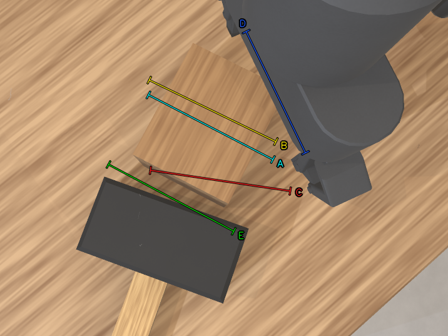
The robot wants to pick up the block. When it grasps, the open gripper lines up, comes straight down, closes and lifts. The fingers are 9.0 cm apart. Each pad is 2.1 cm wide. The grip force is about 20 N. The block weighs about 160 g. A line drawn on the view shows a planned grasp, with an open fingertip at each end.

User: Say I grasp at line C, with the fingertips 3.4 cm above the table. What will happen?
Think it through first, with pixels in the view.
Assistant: Open fingertips: (150, 170) and (290, 190)
Way in: a finger hits the block at (144, 160).
Answer: A finger hits the block on the way in.
